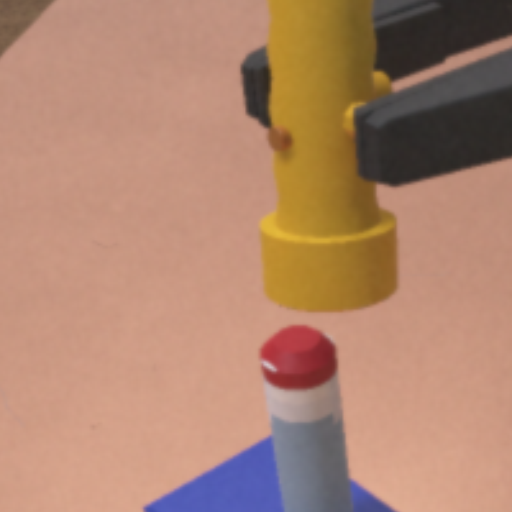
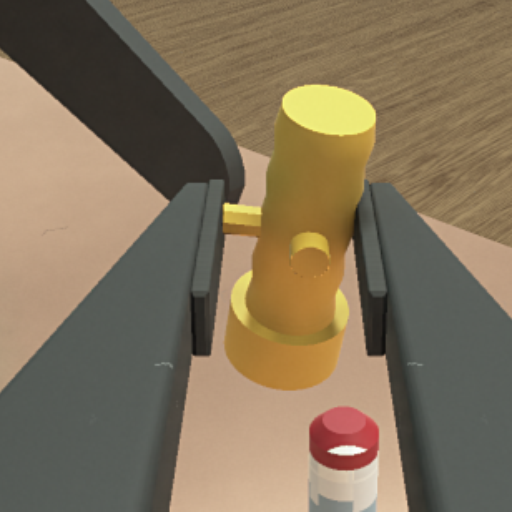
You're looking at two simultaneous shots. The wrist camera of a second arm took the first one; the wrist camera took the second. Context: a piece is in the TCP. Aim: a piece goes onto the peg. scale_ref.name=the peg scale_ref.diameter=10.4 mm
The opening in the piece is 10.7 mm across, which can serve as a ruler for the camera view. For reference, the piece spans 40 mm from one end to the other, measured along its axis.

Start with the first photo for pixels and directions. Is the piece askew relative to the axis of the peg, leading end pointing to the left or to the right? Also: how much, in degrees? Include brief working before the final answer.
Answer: Leading end at (331, 288)
30 mm back along its center line: (321, 42)
If it were straight, that would be at (310, 57)
The difference has a component of 13.5 px to the right
At about 8.88 px/mm, that's 13.5 / 8.88 = 1.5 mm
Its top leans asin(1.5 / 30) = 3° that way, so its leading end points to the left
Final answer: 3 degrees left
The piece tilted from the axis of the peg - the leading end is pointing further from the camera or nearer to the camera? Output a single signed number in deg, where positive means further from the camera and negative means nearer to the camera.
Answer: -12
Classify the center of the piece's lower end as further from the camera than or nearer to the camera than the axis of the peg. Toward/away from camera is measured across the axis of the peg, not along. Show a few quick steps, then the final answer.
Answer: The first photo: leading end at (331, 288), peg at (296, 338)
The second photo: leading end at (281, 348), peg at (344, 419)
Let g be the gap along the axis, d the offset away from the first photo's camera, and s the offset to the right in the first photo
s ≈ 5.1 mm
In the first photo it looks 5.6 mm out along the axis: 0.82 g + 0.58 d - 0.01 s = 5.6
In the second photo it looks -9.2 mm across the axis (right is positive): 0.87 d - 0.49 s = -9.2
Solving: g = 12.3 mm, d = -7.7 mm
Final answer: nearer
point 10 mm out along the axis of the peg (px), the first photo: (288, 275)
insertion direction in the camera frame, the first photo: [0.03, 0.90, 0.43]
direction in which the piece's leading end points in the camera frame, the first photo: [0.01, 0.97, 0.22]
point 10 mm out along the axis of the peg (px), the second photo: (345, 362)
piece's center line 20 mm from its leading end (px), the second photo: (303, 238)
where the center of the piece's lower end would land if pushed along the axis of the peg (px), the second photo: (281, 420)
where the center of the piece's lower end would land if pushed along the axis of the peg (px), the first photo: (339, 369)
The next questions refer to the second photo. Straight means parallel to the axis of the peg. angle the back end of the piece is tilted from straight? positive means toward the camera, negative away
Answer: +9°
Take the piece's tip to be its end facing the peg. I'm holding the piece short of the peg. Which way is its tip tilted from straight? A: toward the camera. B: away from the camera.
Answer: B
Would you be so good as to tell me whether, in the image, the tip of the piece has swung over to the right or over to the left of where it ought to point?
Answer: It has swung 9° over to the left.
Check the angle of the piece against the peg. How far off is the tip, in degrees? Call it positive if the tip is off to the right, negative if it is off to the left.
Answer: -9°
